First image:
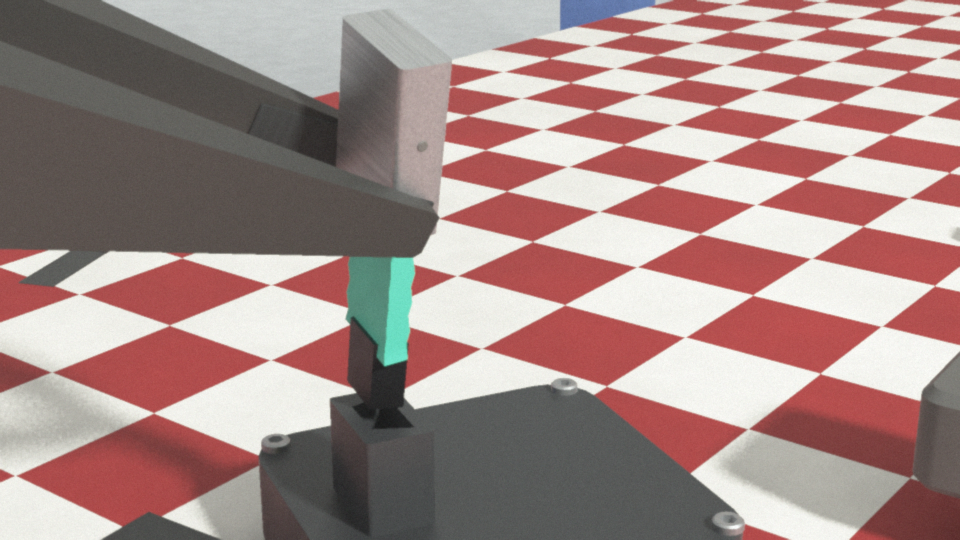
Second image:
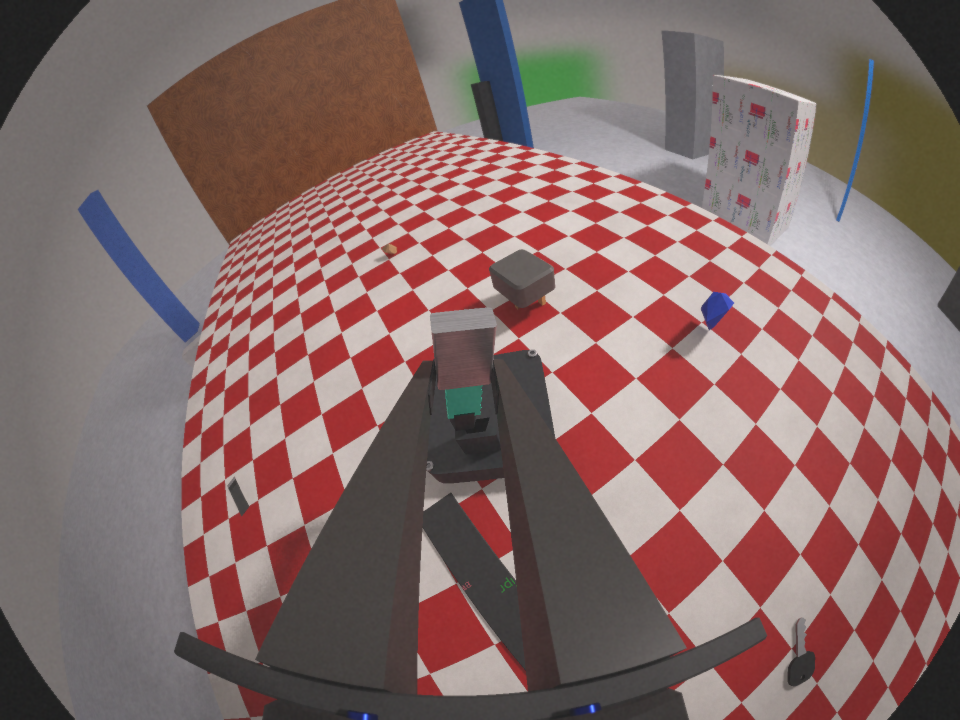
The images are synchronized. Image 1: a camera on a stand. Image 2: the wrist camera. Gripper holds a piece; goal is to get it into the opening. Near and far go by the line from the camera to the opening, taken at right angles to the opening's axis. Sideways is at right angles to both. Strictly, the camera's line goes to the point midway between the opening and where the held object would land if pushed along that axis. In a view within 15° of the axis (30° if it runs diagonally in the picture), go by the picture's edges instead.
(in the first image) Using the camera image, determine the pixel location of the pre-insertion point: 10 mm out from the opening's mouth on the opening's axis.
(379, 370)

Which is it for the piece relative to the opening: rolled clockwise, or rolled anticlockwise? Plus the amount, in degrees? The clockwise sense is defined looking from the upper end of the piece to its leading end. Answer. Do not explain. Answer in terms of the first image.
8° anticlockwise

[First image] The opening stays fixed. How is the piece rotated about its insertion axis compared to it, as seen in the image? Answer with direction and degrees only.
counterclockwise 8 degrees

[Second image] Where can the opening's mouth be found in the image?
(475, 426)

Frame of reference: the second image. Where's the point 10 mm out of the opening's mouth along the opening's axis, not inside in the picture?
(470, 417)

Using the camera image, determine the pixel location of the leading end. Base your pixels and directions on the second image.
(463, 424)

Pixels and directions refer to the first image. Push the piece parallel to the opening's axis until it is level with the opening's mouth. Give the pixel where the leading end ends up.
(372, 402)

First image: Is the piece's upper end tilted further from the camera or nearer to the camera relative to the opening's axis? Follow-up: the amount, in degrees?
14° nearer

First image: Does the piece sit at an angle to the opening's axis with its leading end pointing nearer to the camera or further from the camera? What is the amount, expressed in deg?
14° further

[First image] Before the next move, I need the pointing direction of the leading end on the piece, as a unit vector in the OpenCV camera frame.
[-0.09, 0.83, 0.55]

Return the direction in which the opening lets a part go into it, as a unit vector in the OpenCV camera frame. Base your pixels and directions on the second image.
[0.22, 0.59, 0.78]

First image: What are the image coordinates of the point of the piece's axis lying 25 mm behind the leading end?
(378, 295)

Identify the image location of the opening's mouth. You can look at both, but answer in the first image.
(380, 414)

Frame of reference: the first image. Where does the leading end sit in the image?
(372, 391)

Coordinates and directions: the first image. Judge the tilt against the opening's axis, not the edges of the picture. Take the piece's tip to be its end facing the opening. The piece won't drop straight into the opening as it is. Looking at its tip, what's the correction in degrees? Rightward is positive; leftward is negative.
+4°

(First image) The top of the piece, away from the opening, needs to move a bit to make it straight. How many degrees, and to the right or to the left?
4° to the left

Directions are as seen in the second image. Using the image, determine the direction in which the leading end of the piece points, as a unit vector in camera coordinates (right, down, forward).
[-0.04, 0.61, 0.79]

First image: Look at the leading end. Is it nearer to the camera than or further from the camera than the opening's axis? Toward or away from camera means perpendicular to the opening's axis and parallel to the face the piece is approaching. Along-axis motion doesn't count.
further

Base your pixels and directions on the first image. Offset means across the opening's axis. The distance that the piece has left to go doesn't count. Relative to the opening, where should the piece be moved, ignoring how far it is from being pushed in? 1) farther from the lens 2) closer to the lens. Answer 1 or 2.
2

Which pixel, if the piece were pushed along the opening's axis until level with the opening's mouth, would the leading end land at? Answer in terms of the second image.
(465, 426)
